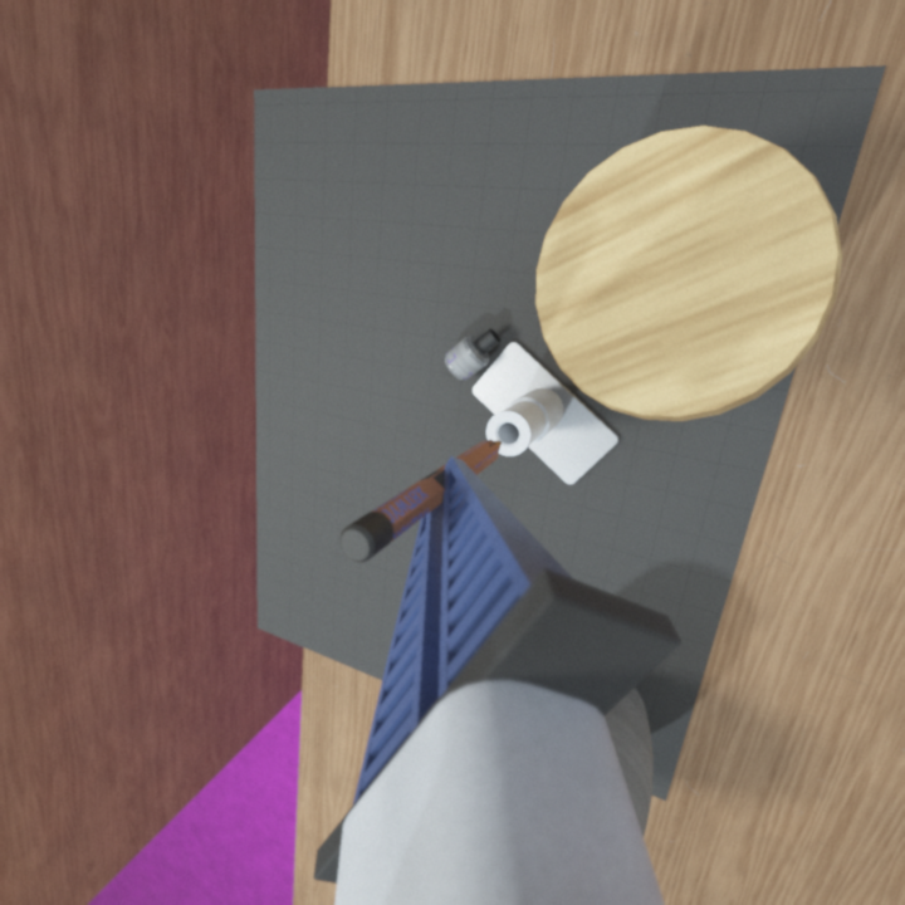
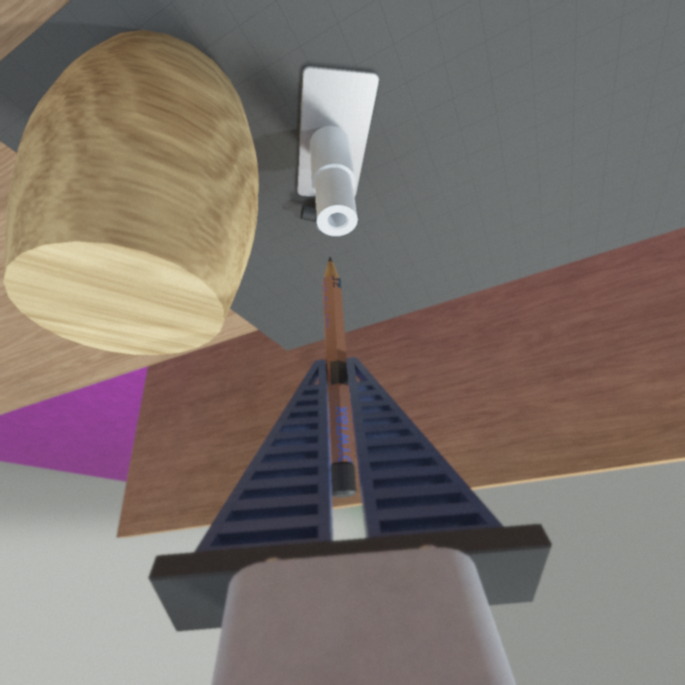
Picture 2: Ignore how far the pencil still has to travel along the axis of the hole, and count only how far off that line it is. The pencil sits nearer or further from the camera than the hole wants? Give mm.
Nearer, 3.3 mm.
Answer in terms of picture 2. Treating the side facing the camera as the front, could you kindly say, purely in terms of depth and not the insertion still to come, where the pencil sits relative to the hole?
In front of it
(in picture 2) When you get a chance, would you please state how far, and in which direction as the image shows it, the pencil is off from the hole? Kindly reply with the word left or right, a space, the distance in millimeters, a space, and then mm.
left 5.5 mm
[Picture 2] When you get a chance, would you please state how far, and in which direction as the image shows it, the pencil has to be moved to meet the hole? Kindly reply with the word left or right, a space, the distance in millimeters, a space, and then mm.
right 5.5 mm
